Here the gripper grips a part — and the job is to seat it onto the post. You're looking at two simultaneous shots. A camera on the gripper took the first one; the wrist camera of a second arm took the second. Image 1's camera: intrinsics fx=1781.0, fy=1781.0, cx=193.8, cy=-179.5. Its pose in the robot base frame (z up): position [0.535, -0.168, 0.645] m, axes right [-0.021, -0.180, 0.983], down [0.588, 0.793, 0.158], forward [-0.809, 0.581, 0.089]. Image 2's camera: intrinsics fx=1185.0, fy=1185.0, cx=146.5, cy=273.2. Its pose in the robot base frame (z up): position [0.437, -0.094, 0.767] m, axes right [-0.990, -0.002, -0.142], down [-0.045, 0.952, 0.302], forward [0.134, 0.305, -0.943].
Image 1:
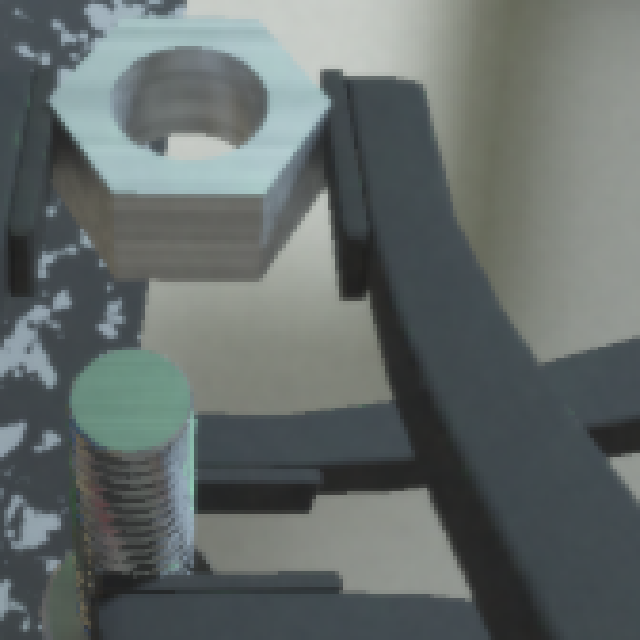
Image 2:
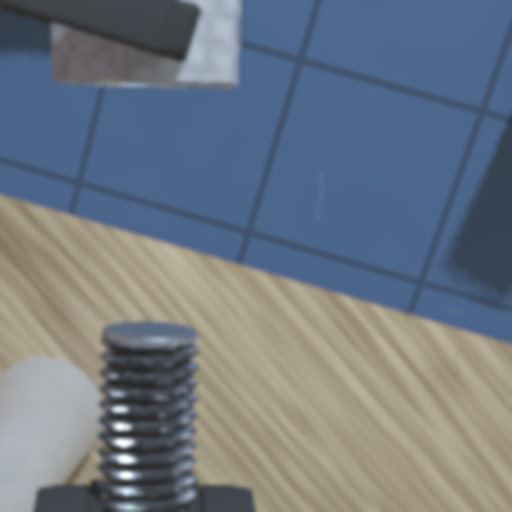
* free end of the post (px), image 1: (130, 398)
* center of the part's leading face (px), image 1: (188, 190)
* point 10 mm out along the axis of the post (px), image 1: (129, 313)
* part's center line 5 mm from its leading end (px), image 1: (189, 138)
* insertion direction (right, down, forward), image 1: [-0.01, 0.81, 0.59]
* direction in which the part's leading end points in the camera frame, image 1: [-0.01, 0.81, 0.59]
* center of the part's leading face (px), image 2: (147, 85)
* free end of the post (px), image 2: (150, 329)
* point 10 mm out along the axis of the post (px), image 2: (152, 227)
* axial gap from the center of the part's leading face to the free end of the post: 23.5 mm
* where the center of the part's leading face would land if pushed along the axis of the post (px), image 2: (141, 337)
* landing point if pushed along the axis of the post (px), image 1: (186, 403)
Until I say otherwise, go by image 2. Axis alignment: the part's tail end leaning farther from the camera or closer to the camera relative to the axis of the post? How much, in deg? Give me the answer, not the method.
0 deg
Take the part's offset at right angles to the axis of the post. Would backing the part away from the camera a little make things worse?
No
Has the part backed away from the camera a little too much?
No
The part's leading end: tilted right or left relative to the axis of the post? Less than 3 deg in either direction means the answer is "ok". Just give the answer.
ok
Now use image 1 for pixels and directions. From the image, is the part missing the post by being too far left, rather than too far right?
No
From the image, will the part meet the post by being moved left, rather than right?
Yes
